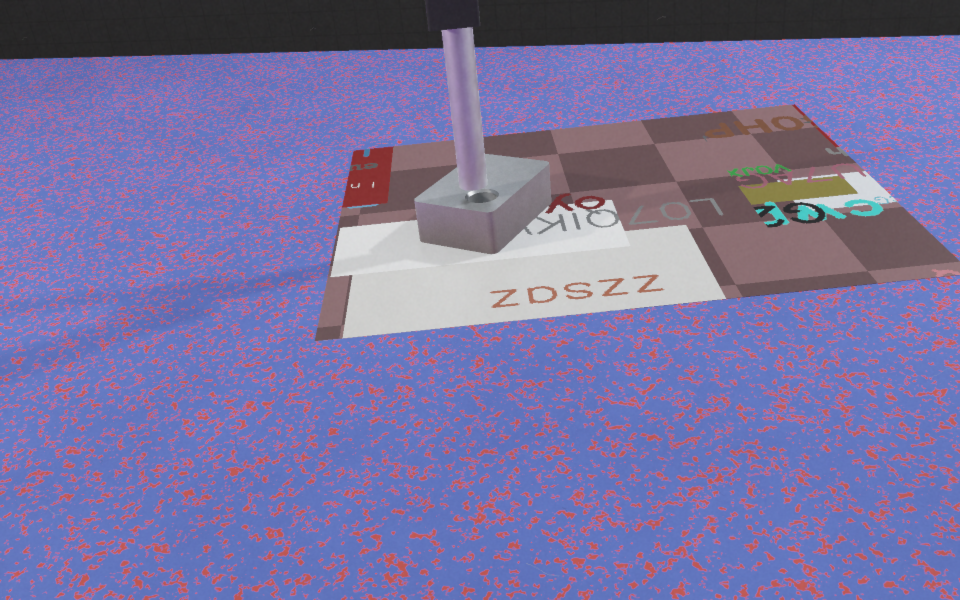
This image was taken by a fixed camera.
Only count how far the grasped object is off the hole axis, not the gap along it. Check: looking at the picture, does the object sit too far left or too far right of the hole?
Too far left
